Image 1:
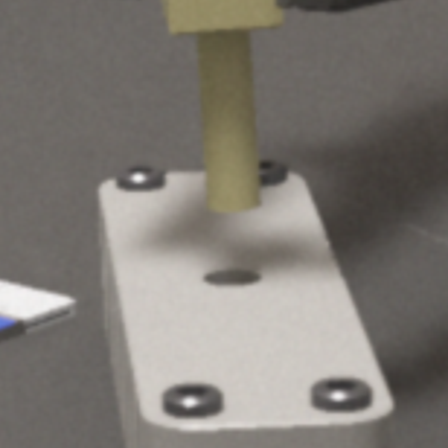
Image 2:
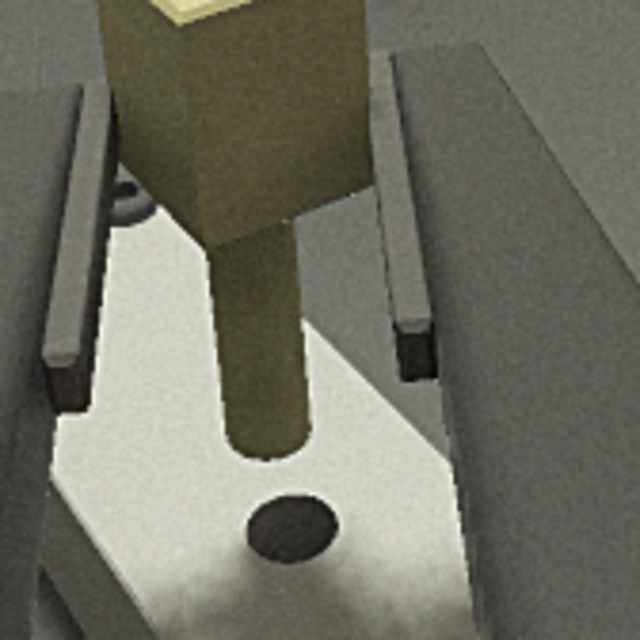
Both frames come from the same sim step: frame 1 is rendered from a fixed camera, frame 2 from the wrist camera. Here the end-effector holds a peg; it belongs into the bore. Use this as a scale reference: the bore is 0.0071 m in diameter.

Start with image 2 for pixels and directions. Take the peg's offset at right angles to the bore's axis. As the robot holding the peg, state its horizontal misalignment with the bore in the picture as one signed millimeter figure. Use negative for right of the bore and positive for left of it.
+0.7 mm

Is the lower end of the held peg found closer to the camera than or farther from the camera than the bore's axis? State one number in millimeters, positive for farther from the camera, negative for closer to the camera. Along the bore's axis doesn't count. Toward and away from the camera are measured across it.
0.5

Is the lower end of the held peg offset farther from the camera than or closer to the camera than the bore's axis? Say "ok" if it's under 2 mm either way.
ok

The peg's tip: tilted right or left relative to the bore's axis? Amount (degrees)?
Left, 2.2°

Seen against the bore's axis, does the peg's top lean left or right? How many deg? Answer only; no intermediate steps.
Right, 2.2°

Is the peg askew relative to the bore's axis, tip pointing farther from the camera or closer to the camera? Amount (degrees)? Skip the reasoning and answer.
Farther, 0.3°
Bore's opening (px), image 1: (232, 278)
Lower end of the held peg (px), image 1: (234, 205)
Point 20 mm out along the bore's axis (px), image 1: (227, 116)
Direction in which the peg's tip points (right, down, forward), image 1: [0.09, 0.97, 0.21]
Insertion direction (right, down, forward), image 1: [0.06, 0.97, 0.23]
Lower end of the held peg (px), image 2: (268, 430)
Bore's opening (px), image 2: (291, 528)
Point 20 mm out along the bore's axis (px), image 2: (261, 317)
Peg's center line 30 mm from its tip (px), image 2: (235, 82)
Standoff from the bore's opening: 9.3 mm
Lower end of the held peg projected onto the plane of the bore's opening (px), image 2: (282, 524)
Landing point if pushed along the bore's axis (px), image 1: (236, 279)

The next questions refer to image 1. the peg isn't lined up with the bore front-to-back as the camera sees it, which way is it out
forward, toward the camera

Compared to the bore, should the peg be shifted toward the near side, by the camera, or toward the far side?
Toward the far side, 0.7 mm.
